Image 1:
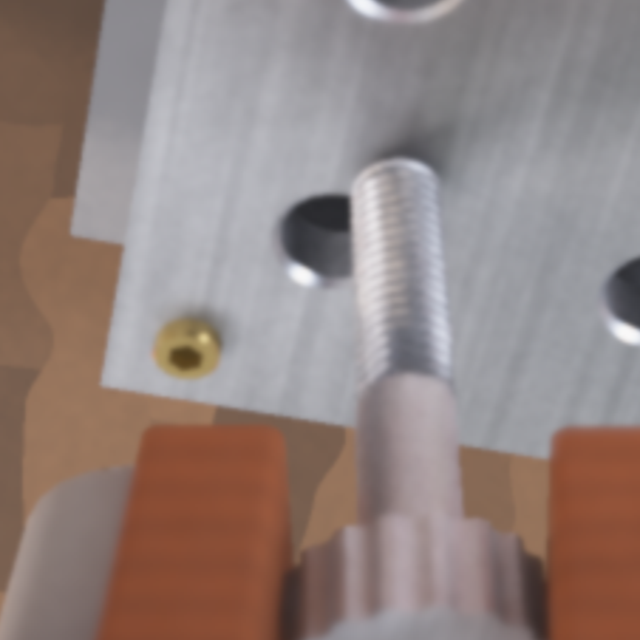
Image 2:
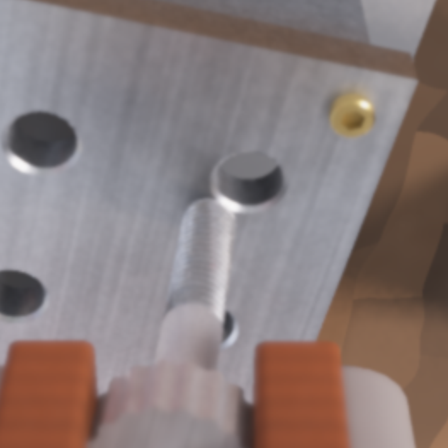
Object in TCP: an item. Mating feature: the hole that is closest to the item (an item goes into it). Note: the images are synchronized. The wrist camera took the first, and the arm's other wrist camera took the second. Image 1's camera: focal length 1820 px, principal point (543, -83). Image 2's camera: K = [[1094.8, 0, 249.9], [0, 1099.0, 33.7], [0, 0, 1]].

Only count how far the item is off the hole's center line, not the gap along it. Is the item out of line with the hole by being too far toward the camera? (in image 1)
Yes

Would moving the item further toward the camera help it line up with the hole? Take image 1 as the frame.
No

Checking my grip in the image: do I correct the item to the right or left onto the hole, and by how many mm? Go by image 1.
Left, 4 mm

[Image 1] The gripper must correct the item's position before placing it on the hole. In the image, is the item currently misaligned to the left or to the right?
To the right

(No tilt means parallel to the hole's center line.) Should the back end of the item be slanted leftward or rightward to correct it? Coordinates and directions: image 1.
It should be slanted leftward.

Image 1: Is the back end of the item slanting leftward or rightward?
It slants rightward.

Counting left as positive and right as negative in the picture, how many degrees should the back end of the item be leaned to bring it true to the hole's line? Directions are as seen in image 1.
5°

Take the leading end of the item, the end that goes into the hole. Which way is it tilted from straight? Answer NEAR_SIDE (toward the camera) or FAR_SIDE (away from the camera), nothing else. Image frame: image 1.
NEAR_SIDE

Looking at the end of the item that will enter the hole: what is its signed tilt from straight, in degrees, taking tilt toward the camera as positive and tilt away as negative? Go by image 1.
5°
